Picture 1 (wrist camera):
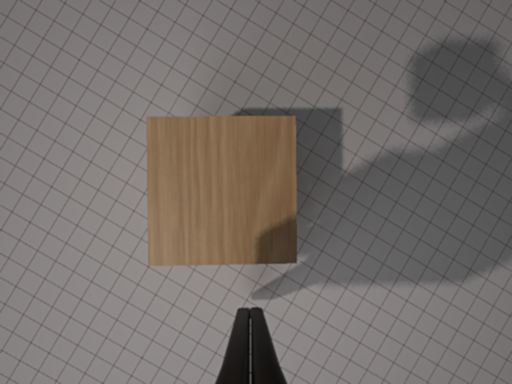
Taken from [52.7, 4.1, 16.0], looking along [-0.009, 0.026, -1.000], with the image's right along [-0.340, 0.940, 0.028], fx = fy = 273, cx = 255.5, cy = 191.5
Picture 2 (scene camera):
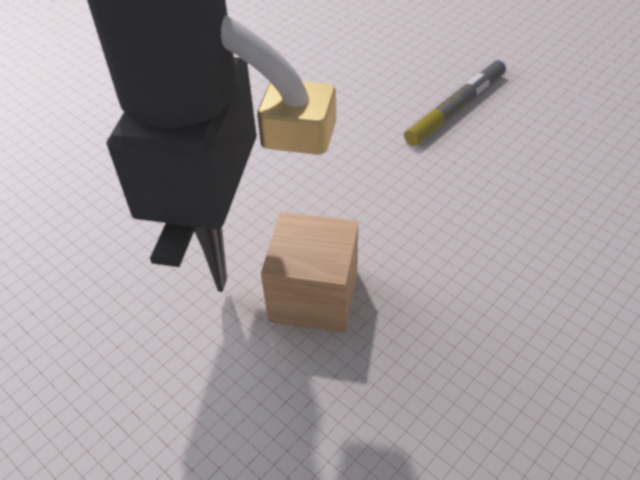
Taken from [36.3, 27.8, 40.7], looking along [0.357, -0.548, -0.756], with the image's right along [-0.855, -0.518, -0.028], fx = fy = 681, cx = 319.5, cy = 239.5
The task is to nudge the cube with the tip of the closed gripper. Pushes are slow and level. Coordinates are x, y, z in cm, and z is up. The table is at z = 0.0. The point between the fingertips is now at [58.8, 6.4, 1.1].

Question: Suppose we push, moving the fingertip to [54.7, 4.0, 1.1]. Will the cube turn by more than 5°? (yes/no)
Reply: no

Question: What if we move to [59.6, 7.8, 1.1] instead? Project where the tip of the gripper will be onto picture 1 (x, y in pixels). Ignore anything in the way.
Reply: [268, 332]
